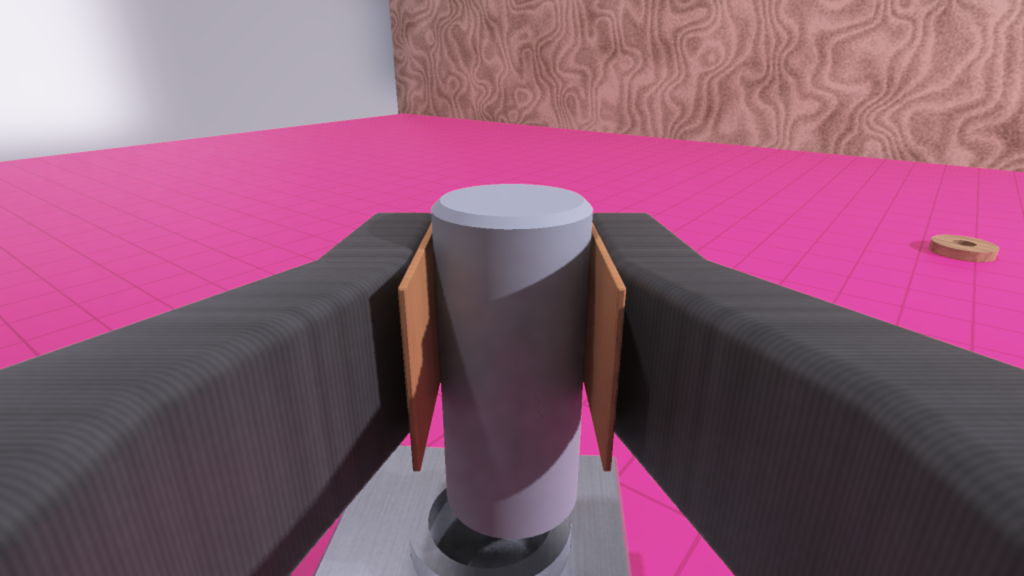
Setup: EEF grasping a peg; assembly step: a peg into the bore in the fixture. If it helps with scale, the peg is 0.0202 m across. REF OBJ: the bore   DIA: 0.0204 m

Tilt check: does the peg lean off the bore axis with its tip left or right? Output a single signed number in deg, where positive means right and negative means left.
0
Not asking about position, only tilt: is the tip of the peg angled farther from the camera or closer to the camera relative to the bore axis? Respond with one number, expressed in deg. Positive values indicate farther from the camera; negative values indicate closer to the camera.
-2
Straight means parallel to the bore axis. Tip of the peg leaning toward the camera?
Yes
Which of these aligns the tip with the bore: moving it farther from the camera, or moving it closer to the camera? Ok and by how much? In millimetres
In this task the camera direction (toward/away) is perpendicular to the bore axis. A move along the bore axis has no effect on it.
farther, 2.7 mm
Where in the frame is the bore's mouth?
(490, 515)
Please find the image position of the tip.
(511, 493)
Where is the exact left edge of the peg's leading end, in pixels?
(454, 494)
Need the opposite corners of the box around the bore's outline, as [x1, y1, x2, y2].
[428, 472, 551, 568]
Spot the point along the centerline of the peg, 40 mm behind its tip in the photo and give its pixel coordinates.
(511, 249)
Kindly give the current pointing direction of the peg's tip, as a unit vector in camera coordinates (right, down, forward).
[0.00, 0.93, 0.37]
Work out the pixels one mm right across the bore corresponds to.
6.0
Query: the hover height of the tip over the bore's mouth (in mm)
7.2 mm
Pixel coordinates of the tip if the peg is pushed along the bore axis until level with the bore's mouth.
(512, 527)
